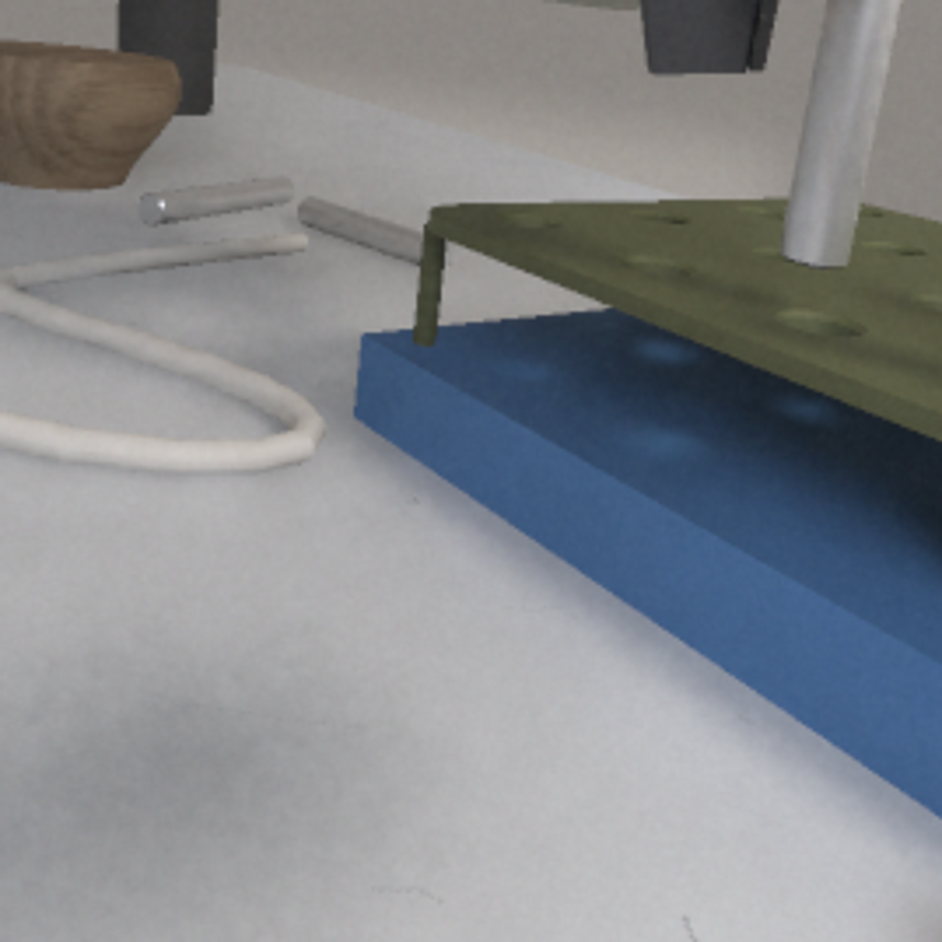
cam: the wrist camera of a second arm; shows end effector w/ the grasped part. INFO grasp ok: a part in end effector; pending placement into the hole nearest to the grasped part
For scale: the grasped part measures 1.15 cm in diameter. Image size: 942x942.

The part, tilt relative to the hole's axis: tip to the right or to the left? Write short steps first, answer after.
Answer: Tip at (812, 261)
30 mm back along its center line: (847, 81)
If it were straight, that would be at (841, 80)
The difference has a component of 6.3 px to the right
At about 6.34 px/mm, that's 6.3 / 6.34 = 1.0 mm
Its top leans asin(1.0 / 30) = 2° that way, so its tip points to the left
Answer: left
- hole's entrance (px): (821, 322)
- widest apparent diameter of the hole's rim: 82 px
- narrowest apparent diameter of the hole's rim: 19 px
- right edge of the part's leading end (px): (843, 267)
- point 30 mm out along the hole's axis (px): (851, 139)
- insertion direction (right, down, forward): [-0.13, 0.98, 0.17]
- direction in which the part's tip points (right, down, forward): [-0.15, 0.97, 0.19]
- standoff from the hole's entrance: 8.9 mm
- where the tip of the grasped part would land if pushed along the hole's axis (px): (804, 312)
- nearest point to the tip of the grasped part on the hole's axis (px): (829, 269)
